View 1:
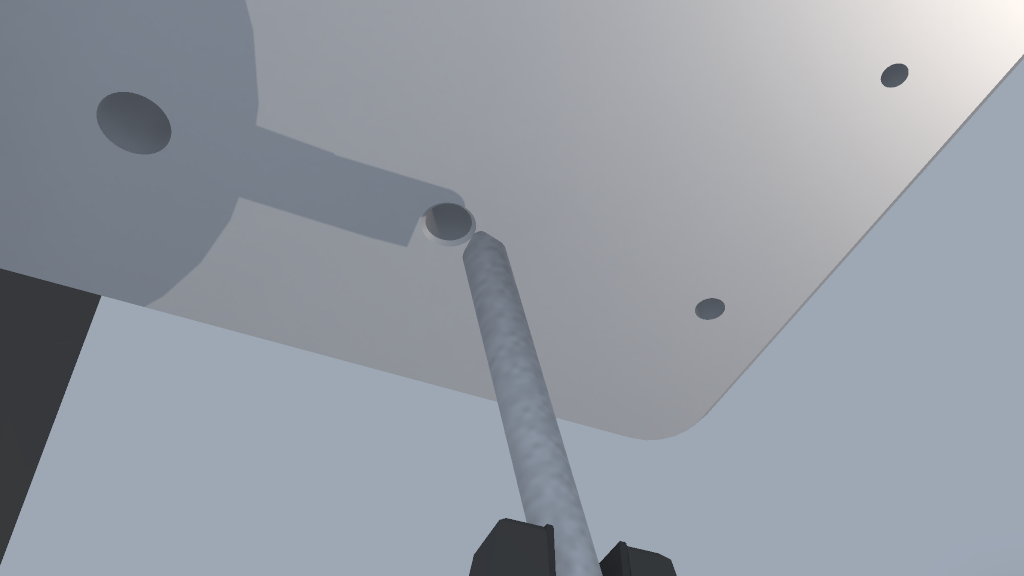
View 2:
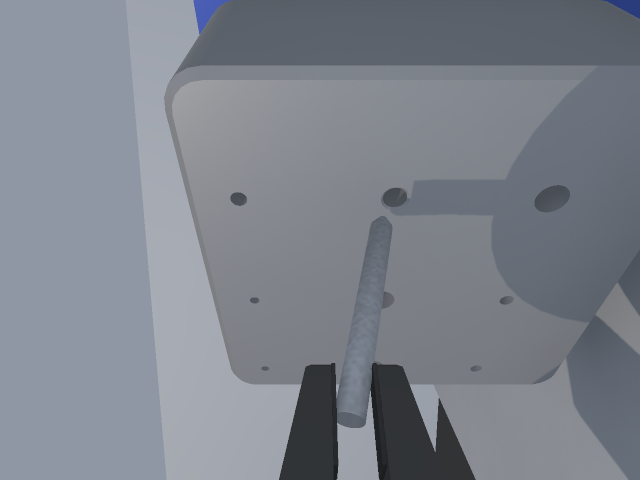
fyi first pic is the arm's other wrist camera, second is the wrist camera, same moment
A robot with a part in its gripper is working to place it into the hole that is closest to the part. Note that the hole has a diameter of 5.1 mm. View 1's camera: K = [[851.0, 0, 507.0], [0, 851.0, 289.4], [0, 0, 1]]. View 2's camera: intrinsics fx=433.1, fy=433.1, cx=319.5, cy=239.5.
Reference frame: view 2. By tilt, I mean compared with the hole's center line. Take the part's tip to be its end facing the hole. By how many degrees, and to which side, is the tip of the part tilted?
12° to the right
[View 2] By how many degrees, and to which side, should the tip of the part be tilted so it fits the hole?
12° to the left
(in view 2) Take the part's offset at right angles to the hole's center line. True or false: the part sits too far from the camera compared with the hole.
True
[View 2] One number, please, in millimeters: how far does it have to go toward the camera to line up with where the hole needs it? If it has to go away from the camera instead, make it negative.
+2 mm
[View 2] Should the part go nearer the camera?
Yes
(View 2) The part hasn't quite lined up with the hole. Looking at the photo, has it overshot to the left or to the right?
It has overshot to the left.
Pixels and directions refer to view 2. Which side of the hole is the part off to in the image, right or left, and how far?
Left, 3 mm
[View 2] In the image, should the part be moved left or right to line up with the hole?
Right
